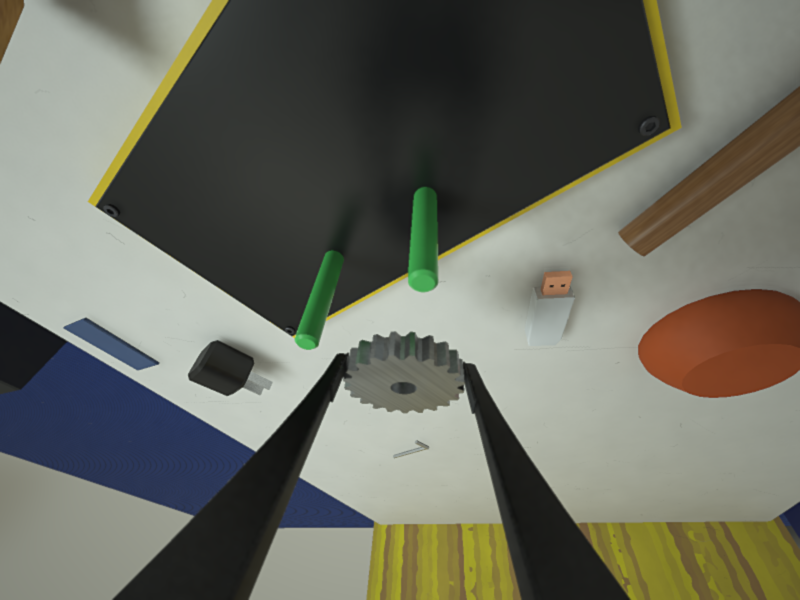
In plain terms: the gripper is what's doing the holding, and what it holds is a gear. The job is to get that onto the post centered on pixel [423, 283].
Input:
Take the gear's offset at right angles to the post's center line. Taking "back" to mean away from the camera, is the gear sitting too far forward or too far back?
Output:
too far back
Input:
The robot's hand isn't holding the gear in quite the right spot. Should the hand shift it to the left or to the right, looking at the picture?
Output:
It should shift it to the right.
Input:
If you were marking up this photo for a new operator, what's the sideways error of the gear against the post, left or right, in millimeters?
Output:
Left, 4 mm
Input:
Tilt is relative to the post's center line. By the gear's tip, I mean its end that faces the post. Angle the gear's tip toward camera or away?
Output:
away
